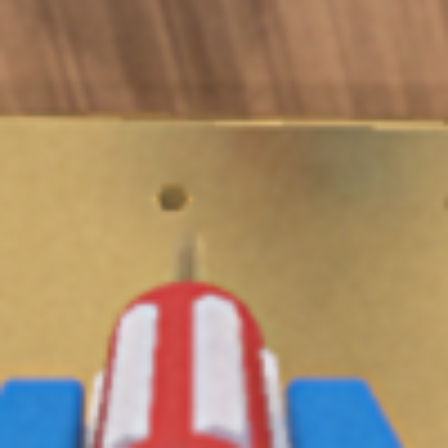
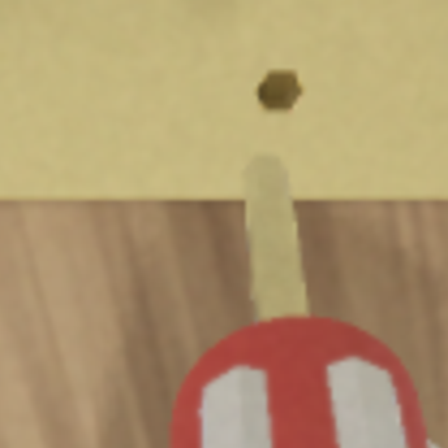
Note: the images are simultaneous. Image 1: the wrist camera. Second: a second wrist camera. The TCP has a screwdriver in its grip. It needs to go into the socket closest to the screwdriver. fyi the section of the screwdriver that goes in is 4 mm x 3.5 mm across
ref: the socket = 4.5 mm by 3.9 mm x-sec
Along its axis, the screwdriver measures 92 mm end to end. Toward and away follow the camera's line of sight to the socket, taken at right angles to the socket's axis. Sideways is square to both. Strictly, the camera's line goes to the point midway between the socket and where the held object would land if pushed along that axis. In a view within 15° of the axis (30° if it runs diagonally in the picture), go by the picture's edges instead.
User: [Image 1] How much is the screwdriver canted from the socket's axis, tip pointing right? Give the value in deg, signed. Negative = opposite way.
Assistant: -4.4
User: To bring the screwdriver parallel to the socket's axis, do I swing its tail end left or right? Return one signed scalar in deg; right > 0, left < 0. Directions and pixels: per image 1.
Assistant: -4.4
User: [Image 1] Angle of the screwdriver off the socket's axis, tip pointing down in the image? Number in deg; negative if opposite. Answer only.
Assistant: -3.1
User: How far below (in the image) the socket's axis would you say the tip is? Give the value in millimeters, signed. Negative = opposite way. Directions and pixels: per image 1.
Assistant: +1.8
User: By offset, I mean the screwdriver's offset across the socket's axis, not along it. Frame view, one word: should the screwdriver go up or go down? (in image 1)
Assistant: up
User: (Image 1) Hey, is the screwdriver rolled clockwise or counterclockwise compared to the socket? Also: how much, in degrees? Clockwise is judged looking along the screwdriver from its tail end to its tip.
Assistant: 0.0°
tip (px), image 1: [188, 242]
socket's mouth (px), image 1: [172, 199]
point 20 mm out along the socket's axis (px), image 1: [158, 226]
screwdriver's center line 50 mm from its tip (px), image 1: [186, 370]
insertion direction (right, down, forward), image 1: [0.08, -0.28, 0.96]
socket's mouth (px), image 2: [279, 93]
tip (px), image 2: [265, 172]
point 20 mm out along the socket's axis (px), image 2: [307, 182]
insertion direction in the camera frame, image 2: [0.03, -0.58, 0.81]
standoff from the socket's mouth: 21.8 mm
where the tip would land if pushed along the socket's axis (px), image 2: [238, 75]
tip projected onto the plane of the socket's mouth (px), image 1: [200, 211]
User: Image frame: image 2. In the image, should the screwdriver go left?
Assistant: No
